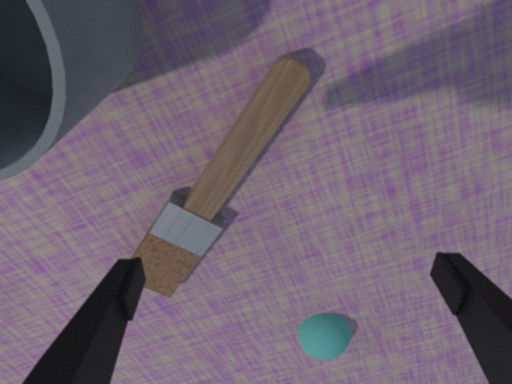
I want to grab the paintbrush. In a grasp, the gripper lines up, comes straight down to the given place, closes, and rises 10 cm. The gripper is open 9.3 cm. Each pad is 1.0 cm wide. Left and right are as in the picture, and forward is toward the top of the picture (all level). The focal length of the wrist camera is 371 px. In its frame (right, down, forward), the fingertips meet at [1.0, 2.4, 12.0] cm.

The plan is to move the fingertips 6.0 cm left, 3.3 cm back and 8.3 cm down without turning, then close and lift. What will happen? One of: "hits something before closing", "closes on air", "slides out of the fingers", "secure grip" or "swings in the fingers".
closes on air

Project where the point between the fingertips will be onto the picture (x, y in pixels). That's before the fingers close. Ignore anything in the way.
[166, 208]

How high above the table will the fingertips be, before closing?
1.8 cm
